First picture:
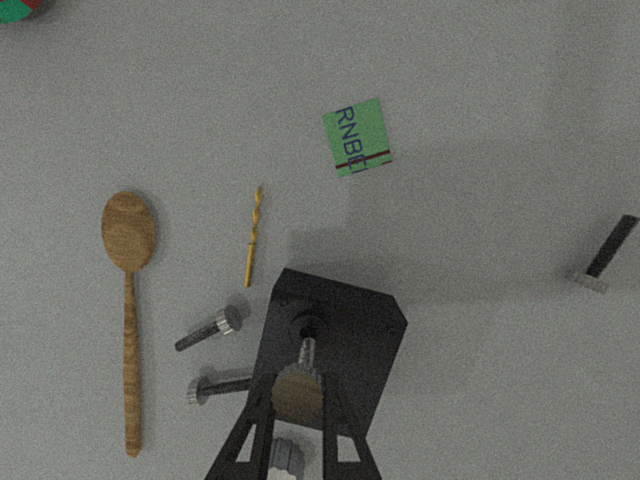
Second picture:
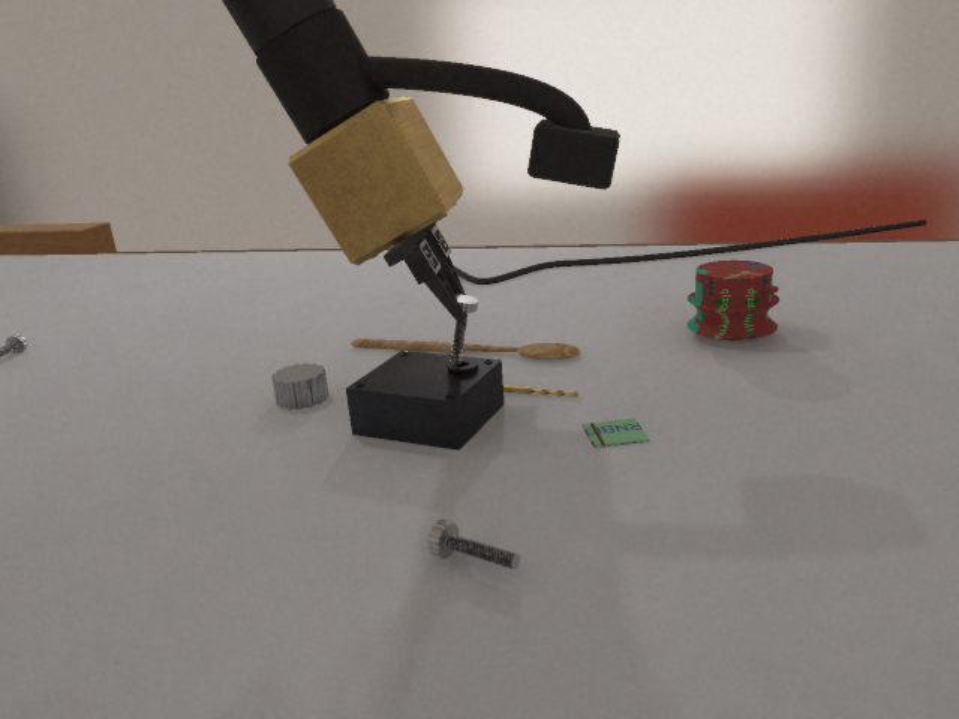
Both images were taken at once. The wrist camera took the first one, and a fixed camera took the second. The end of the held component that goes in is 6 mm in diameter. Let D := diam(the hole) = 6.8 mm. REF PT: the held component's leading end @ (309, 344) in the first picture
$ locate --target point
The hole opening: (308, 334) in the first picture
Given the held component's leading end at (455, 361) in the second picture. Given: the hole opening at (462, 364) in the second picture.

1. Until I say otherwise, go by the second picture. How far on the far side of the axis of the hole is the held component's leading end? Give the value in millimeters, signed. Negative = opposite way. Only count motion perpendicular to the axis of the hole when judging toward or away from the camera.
+0.4
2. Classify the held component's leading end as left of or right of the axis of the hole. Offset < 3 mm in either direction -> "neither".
Left
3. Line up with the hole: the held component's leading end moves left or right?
Right
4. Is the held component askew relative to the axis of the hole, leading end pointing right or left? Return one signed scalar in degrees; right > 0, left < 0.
-12
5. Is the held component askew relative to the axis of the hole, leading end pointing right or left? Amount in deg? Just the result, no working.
Left, 12°
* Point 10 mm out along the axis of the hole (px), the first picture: (306, 349)
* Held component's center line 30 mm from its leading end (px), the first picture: (299, 385)
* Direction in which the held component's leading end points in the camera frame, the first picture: [0.05, 0.01, 1.00]
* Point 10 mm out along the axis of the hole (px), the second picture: (461, 346)
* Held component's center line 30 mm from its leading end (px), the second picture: (463, 309)
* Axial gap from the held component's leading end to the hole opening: 1.5 mm
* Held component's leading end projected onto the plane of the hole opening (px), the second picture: (455, 364)
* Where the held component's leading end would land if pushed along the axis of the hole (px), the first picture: (309, 342)
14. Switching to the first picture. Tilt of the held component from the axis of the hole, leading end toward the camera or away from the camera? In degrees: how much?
Away, 12°
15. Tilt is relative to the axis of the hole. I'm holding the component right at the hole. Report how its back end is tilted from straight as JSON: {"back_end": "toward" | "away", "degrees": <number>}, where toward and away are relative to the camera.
{"back_end": "toward", "degrees": 12}
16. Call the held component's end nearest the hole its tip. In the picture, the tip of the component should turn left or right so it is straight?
left
